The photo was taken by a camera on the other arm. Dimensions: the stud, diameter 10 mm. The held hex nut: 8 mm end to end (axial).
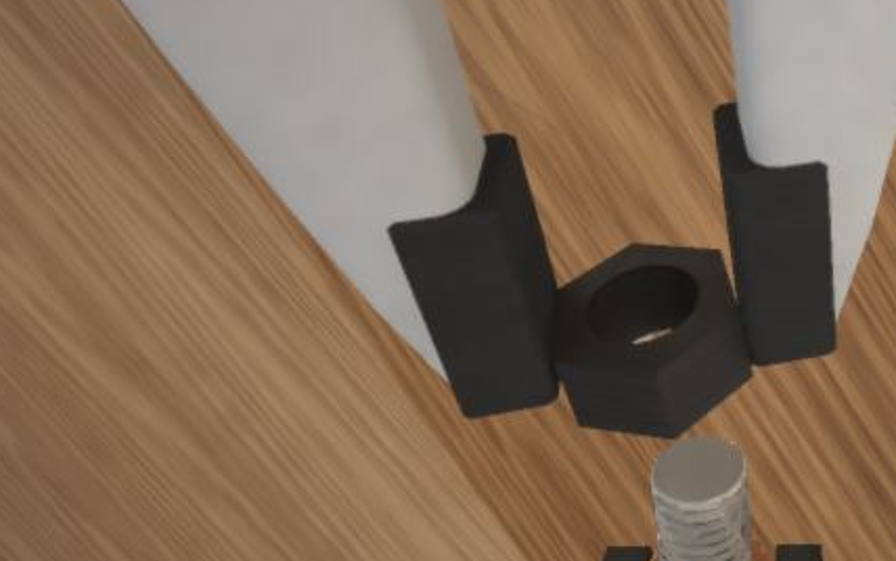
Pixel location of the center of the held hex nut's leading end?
(662, 368)

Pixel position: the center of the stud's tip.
(698, 467)

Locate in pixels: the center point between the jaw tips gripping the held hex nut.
(653, 339)

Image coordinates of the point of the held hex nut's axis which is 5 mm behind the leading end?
(651, 330)

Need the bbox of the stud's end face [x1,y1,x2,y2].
[650, 434, 745, 503]

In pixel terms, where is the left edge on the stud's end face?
(650, 474)

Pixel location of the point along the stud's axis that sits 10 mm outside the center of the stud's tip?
(692, 389)

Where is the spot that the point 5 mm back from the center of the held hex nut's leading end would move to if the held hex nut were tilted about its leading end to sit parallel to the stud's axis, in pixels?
(658, 324)

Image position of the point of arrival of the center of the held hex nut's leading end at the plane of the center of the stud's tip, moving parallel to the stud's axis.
(672, 466)

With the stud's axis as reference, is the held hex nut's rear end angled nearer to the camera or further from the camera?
Nearer

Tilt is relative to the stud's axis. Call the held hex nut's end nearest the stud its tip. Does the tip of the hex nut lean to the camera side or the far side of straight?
It leans to the far side, by 7°.

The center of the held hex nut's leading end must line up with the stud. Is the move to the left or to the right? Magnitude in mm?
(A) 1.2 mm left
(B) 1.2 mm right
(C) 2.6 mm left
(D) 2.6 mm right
D

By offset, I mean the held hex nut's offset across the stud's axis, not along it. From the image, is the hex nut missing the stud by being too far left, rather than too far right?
Yes

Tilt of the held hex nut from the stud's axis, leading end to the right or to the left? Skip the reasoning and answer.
Right

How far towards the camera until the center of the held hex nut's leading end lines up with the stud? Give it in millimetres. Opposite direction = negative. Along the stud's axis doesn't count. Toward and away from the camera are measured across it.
+0.7

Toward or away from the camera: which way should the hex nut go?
Toward the camera
